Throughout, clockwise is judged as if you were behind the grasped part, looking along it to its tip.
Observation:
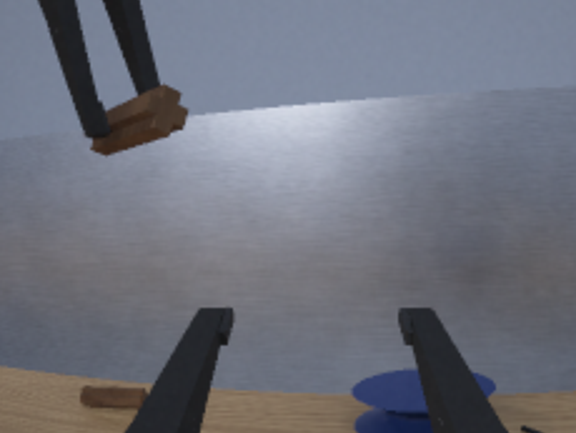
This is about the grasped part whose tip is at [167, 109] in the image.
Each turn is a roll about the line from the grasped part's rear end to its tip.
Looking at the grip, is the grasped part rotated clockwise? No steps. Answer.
No
